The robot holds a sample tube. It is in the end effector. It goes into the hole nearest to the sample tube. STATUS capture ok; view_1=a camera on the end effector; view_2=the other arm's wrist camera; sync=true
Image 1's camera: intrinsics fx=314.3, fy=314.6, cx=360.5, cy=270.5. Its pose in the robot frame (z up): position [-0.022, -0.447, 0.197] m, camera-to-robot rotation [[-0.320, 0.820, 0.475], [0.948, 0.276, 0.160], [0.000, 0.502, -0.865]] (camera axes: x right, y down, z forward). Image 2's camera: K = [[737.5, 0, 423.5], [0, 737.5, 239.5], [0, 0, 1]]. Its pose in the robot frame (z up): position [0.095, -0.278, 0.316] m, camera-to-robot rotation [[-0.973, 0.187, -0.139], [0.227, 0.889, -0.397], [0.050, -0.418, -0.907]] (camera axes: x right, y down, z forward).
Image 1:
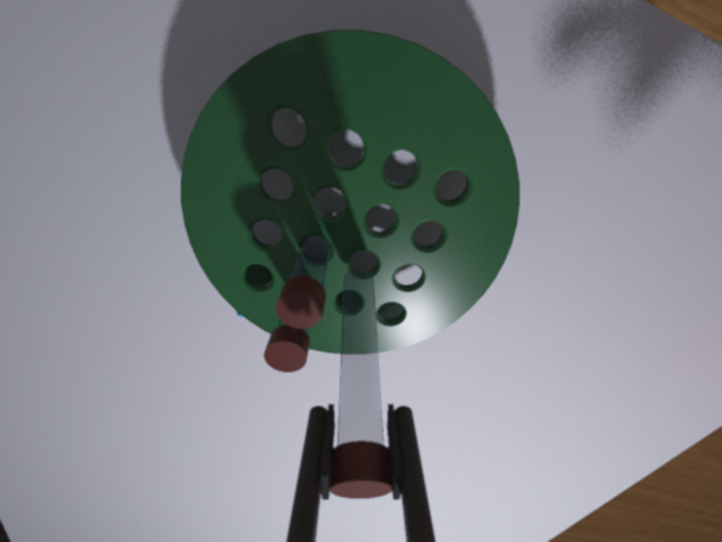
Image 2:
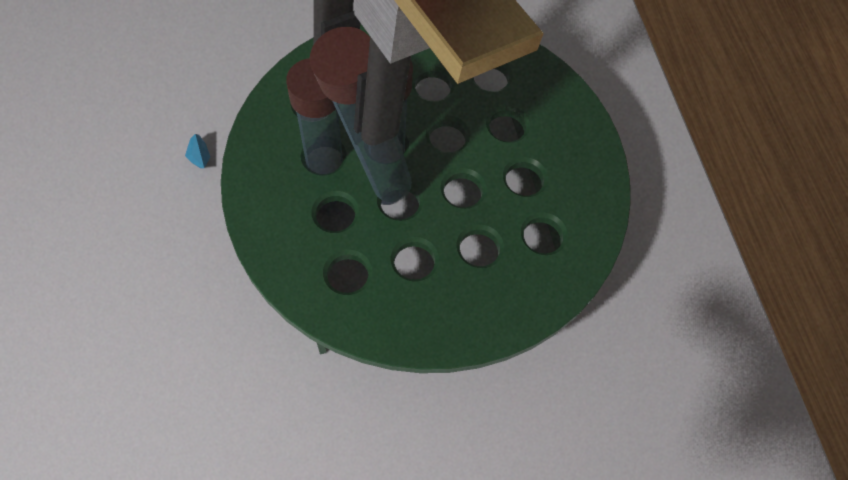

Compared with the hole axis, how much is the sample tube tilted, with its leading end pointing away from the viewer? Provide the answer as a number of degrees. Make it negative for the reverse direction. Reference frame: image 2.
7
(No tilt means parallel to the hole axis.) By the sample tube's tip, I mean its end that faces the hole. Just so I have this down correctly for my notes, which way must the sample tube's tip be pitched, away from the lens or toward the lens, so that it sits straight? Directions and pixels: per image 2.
Toward
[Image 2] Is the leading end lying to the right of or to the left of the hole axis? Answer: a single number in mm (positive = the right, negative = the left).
-3.3
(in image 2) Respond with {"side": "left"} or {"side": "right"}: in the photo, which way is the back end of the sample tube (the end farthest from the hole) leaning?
{"side": "left"}
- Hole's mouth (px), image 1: (363, 264)
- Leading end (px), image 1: (358, 278)
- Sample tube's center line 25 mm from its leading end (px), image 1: (359, 314)
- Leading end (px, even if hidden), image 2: (392, 184)
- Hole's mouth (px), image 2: (400, 199)
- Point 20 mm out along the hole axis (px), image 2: (401, 176)
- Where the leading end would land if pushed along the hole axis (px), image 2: (392, 197)
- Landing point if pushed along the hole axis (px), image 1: (358, 268)
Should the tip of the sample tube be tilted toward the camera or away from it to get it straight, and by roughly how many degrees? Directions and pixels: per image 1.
Away from the camera, 11°
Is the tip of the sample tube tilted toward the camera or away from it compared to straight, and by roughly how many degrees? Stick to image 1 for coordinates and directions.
Toward the camera, 11°
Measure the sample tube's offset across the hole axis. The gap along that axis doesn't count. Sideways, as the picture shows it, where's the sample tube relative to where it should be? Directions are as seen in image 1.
Too far left
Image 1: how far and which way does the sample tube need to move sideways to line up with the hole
2.7 mm right
